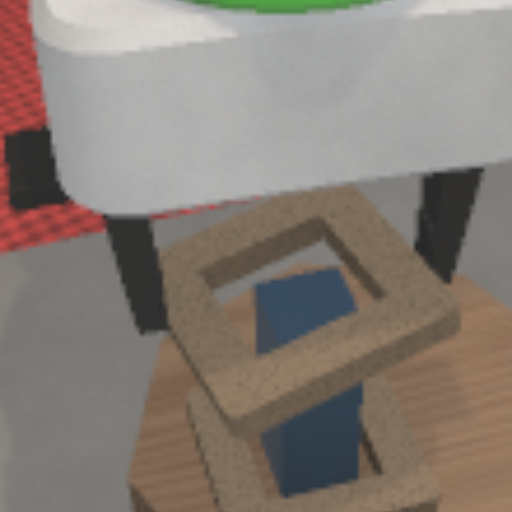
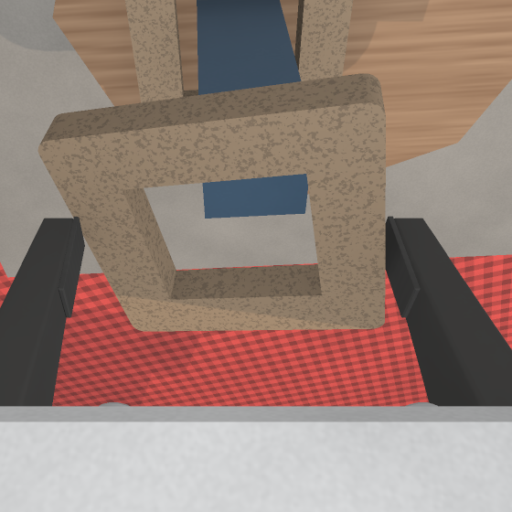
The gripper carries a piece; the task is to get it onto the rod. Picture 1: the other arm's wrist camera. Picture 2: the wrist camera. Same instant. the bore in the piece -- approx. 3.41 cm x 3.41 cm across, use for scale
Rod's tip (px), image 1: [309, 303]
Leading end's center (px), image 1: [295, 307]
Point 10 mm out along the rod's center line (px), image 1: [309, 274]
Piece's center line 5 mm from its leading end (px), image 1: [292, 293]
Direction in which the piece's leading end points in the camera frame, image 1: [0.16, 0.61, 0.78]
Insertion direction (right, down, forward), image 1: [0.02, 0.65, 0.76]
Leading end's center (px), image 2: [232, 215]
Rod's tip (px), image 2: [255, 178]
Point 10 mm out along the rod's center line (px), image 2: [259, 210]
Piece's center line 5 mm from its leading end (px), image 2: [230, 232]
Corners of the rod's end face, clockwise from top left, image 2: [199, 137], [314, 131], [305, 213], [205, 218]
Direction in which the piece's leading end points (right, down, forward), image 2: [0.15, -0.72, 0.68]
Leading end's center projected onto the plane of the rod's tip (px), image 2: [231, 198]
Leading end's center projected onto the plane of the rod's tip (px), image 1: [295, 322]

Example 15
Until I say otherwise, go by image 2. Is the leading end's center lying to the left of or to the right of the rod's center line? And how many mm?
Left, 5.7 mm

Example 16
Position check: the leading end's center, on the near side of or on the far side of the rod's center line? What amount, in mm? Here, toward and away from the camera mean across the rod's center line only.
Far side, 5.1 mm

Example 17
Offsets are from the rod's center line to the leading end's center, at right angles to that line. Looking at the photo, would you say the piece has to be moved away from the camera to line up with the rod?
No

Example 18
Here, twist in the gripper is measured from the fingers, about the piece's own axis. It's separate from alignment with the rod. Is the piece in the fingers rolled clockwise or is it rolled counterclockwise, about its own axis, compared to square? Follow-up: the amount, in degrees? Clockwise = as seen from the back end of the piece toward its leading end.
Counterclockwise, 14°

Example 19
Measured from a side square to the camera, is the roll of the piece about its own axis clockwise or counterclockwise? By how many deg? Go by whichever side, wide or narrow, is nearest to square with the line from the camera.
Counterclockwise, 16°

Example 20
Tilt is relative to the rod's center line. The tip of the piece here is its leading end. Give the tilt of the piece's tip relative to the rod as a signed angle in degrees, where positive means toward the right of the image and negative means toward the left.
+9°

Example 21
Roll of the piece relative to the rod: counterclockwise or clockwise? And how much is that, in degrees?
Counterclockwise, 10°

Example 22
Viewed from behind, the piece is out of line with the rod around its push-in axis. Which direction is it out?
Counterclockwise

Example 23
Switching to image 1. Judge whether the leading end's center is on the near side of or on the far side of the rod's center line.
Near side

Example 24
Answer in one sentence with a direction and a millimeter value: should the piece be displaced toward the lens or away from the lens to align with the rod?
It should be displaced 6.8 mm away from the lens.
